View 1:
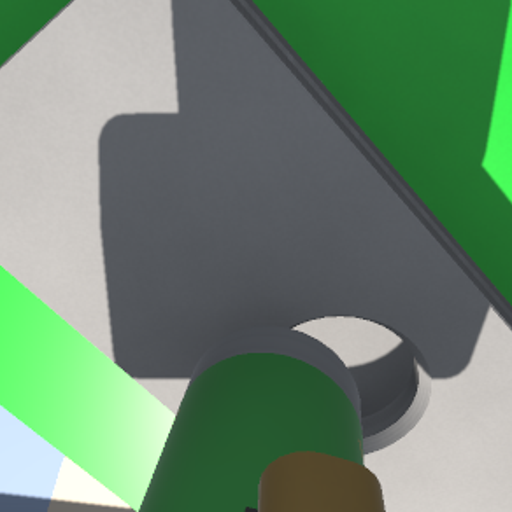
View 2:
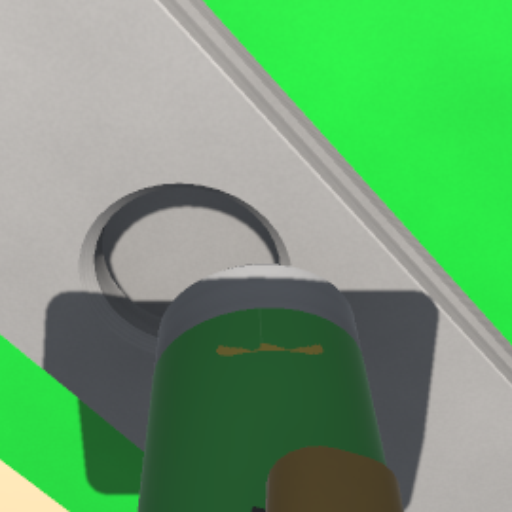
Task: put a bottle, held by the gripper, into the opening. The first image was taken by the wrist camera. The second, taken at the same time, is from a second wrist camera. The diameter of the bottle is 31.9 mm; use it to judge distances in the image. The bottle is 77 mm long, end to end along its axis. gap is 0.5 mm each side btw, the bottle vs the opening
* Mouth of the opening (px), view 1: (338, 390)
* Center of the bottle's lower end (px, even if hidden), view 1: (274, 397)
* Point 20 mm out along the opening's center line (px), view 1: (350, 491)
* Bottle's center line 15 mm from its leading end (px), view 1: (264, 462)
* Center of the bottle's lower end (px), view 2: (257, 323)
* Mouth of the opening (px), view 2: (185, 276)
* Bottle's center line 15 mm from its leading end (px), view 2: (261, 414)
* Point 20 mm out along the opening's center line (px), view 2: (161, 371)
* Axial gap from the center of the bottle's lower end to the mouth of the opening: 5.9 mm
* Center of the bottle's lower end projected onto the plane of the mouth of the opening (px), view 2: (259, 298)
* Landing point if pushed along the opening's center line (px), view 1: (274, 372)

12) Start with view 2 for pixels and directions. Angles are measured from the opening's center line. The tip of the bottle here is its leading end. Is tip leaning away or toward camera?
toward

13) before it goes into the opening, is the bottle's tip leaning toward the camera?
yes

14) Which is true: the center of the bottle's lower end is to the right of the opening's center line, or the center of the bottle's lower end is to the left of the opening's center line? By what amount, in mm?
13.3 mm right

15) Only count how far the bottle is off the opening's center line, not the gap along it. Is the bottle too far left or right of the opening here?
right

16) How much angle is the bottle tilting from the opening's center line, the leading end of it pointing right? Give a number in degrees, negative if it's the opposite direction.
-7

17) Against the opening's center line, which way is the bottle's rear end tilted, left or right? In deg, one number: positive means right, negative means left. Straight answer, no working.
+7

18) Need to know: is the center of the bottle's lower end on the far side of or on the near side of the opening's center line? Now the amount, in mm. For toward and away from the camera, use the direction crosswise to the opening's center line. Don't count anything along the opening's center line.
2.4 mm to the far side

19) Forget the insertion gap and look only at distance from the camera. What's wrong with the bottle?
Too far from the camera.

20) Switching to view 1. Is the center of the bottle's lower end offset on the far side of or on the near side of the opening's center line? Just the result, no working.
Near side
